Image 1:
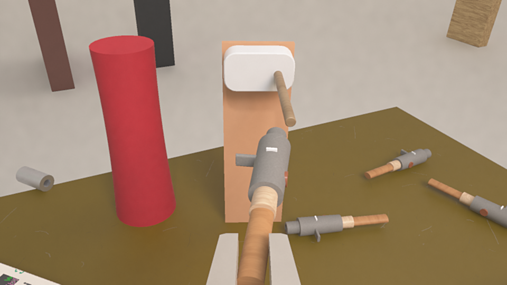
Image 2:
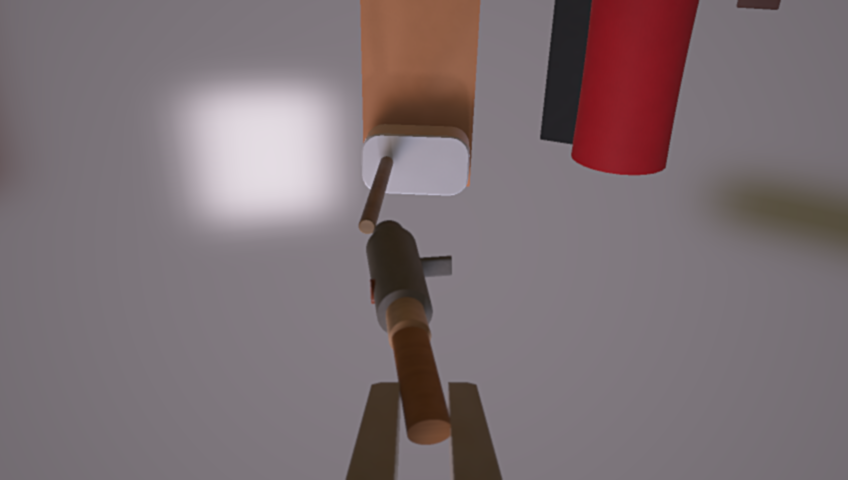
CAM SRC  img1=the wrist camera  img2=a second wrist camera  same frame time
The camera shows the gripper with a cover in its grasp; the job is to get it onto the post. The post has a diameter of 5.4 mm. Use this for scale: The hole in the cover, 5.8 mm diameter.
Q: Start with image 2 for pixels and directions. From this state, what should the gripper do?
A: Tilt the cover's back end 10 degrees left and 3 degrees to the far side, pivoting on its leading end. Shift the cover 7.0 mm left and 3.9 mm to the far side. Then guide it straight on.
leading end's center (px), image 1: [276, 135]
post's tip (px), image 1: [290, 122]
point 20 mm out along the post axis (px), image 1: [296, 143]
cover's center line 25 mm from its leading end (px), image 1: [270, 166]
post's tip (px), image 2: [366, 226]
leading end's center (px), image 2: [388, 234]
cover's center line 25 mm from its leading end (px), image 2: [396, 274]
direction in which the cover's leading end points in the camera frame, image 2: [-0.14, -0.43, 0.89]
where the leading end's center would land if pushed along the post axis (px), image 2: [391, 221]
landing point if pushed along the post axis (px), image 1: [274, 126]
